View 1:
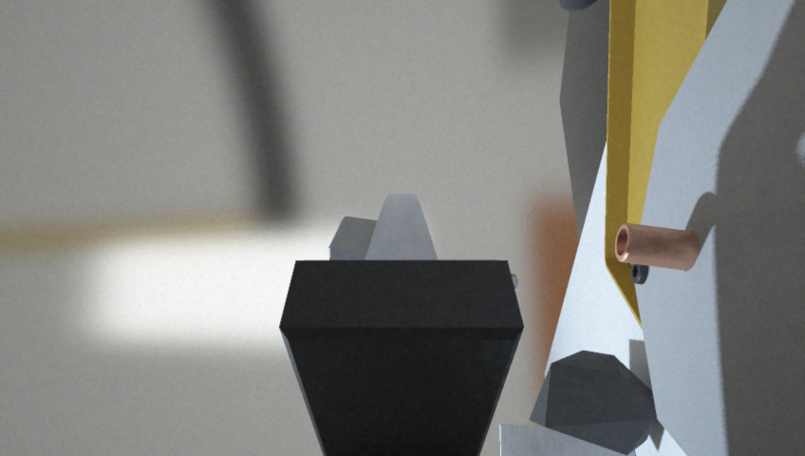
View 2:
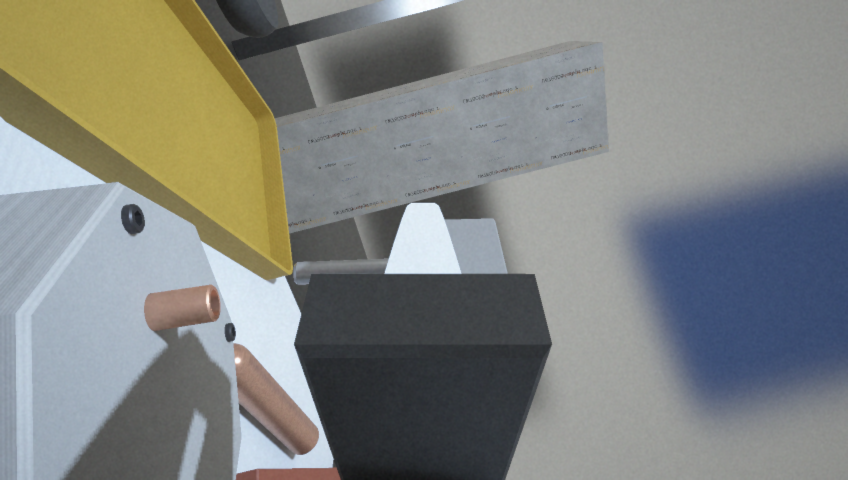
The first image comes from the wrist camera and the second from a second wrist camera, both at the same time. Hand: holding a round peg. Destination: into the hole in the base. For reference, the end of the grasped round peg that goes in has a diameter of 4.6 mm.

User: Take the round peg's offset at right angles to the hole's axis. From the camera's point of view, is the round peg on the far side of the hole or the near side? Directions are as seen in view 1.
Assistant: The far side

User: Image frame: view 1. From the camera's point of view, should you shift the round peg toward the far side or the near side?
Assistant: The near side
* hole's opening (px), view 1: (621, 242)
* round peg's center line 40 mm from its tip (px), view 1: (343, 258)
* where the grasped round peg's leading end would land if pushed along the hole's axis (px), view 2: (191, 288)
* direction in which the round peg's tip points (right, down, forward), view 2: [-0.99, 0.03, -0.15]

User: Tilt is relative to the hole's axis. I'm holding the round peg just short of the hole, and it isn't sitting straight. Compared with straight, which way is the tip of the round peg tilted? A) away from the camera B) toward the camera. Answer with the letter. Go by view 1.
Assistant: A
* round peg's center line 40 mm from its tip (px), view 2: (485, 265)
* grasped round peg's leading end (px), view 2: (294, 273)
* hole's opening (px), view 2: (214, 302)
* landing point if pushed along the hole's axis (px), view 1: (607, 298)
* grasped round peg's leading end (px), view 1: (516, 284)
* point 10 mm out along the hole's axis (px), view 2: (261, 295)
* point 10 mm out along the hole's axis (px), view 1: (572, 235)

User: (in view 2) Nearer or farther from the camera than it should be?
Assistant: nearer

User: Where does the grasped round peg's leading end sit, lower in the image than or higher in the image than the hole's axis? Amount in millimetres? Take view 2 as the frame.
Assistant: higher, 3.7 mm
